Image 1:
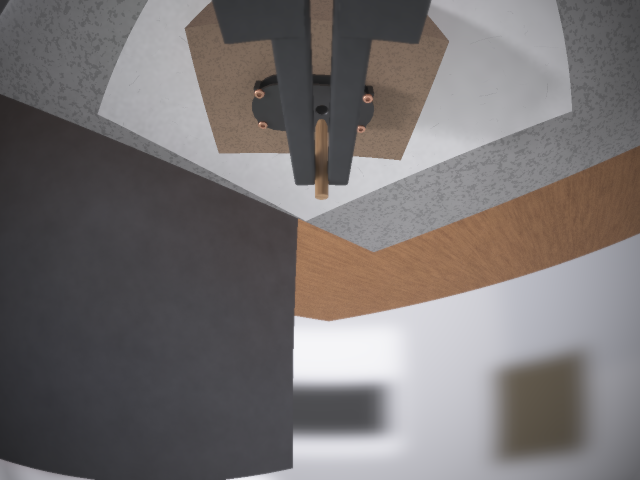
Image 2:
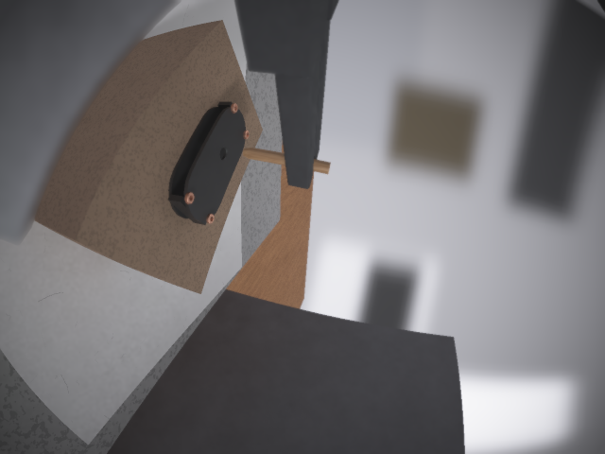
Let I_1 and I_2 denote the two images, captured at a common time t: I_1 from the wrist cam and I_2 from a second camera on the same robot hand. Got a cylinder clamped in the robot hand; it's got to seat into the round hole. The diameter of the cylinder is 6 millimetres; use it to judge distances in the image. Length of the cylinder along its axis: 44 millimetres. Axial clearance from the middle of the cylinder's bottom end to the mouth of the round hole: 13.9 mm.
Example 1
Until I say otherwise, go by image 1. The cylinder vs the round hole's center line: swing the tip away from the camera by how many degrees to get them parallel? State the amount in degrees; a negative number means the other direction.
8

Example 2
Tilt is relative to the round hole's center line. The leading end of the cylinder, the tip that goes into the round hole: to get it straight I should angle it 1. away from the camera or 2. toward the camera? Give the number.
1

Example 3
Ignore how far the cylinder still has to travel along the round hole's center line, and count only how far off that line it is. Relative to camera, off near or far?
Near

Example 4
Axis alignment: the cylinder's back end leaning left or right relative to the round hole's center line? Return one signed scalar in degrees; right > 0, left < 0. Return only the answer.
0

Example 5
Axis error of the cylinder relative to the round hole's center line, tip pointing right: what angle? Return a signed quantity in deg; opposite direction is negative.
0
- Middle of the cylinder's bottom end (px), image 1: x=321, y=121
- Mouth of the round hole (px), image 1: x=321, y=110
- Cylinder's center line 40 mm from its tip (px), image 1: x=321, y=189
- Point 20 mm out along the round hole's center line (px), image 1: x=321, y=134
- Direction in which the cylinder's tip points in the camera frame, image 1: [0.00, -0.96, 0.29]
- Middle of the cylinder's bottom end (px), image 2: x=244, y=152
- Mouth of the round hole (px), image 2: x=223, y=153
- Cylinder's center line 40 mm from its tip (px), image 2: x=321, y=166
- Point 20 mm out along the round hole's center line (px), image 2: x=257, y=156
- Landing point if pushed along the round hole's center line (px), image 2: x=221, y=150
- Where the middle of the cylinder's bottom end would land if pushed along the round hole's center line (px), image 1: x=321, y=105

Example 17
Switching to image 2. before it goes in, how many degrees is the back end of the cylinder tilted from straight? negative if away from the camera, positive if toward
-7°
